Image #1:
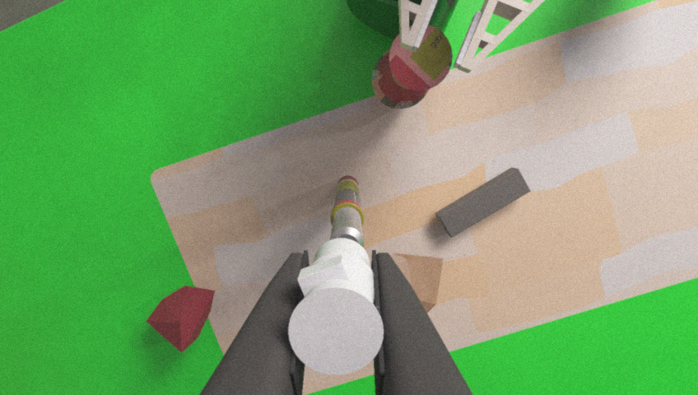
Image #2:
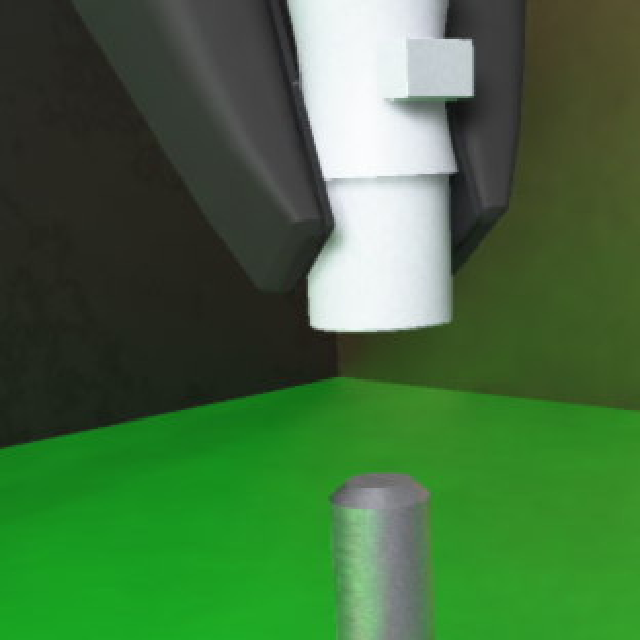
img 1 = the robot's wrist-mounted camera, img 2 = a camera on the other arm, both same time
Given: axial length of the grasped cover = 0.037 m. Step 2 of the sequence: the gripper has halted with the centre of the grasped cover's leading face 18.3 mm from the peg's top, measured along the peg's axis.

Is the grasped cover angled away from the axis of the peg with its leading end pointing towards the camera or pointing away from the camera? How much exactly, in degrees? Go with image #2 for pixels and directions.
towards, 1 degree
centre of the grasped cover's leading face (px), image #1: (341, 265)
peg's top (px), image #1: (346, 245)
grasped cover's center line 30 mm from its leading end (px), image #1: (337, 314)
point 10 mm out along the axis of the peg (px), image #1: (346, 254)
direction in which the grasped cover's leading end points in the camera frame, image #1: [0.01, -0.18, 0.98]
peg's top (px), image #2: (378, 480)
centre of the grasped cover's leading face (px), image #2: (381, 323)
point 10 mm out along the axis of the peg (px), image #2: (374, 397)
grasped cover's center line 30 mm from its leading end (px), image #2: (370, 44)
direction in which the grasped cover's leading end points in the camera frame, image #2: [0.05, 0.95, 0.31]
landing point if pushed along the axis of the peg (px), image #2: (387, 477)
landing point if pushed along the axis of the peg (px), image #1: (342, 246)
